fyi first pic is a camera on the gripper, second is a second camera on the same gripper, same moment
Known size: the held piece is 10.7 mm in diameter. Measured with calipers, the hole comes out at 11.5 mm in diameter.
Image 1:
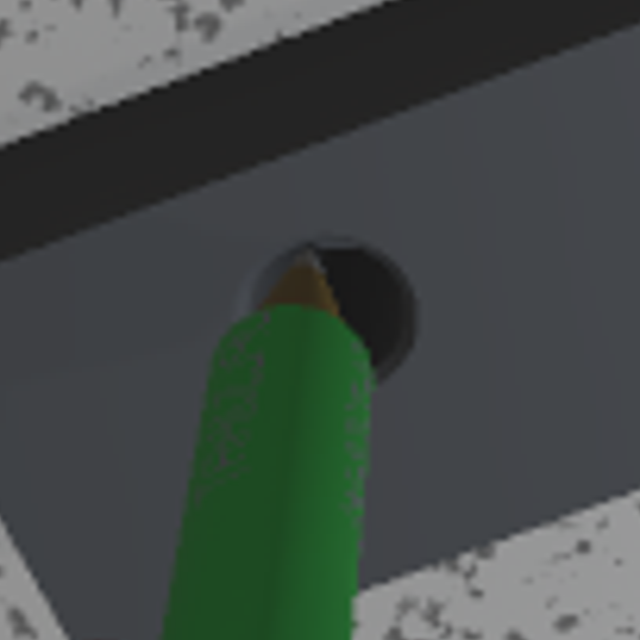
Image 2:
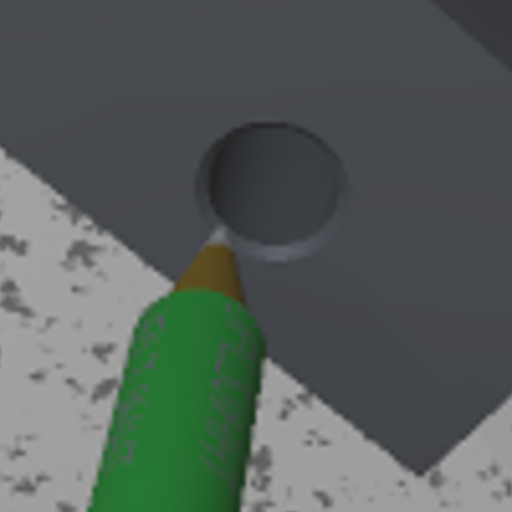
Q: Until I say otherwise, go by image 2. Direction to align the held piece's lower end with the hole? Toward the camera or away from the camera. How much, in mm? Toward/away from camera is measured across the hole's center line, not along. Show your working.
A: Image 2: leading end at [222, 232], hole at [272, 192]
Image 1: leading end at [307, 256], hole at [326, 317]
Let g be the gap along the axis, d the offset away from image 2's camera, and s the offset to the right in image 2
s ≈ -3.6 mm
In image 2 it looks 4.2 mm out along the axis: 0.45 g + 0.9 d + 0.02 s = 4.2
In image 1 it looks -4.2 mm out along the axis: 0.42 g - 0.45 d + 0.79 s = -4.2
Solving: g = 1.2 mm, d = 4.1 mm
Final answer: Toward, 4.1 mm
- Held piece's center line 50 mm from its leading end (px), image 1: [263, 590]
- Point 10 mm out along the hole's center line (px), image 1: [320, 374]
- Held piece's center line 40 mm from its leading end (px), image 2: [171, 478]
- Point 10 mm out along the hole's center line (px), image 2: [263, 244]
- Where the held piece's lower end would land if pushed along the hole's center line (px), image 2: [223, 226]
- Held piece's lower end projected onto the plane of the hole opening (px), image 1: [307, 250]
